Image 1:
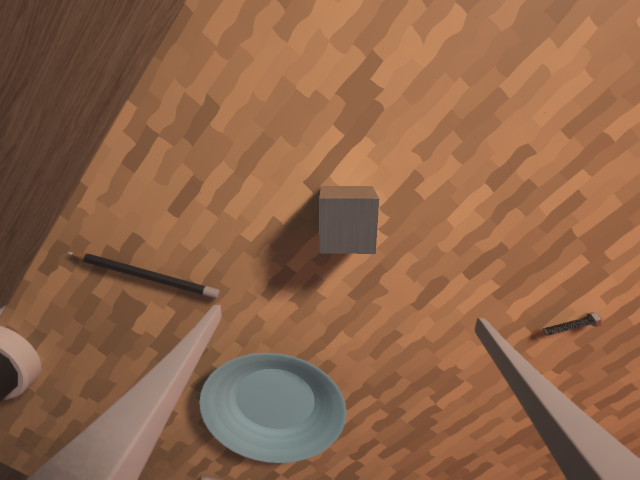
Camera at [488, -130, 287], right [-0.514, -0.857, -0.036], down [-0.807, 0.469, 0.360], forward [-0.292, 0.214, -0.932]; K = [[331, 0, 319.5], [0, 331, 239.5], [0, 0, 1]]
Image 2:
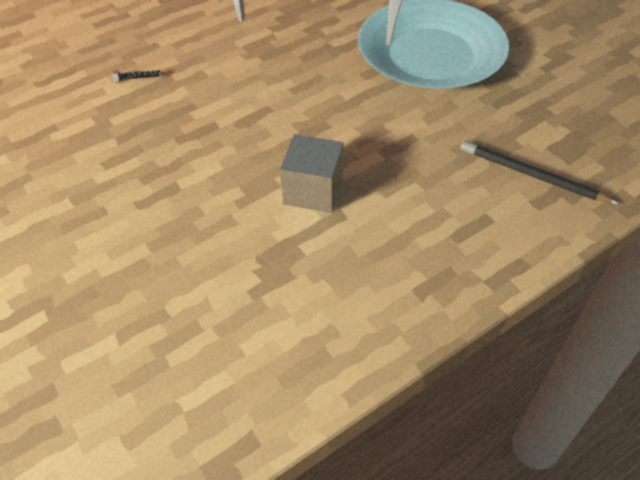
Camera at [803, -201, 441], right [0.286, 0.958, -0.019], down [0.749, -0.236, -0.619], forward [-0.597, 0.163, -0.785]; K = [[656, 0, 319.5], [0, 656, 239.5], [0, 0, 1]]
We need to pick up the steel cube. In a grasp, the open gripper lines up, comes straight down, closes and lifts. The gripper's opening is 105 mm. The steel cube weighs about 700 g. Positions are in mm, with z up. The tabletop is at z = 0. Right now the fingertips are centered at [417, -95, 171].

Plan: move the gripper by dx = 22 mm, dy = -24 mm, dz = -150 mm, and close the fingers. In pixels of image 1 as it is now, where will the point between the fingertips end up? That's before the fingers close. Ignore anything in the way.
[351, 176]

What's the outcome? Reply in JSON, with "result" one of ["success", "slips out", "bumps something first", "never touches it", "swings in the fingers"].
{"result": "never touches it"}
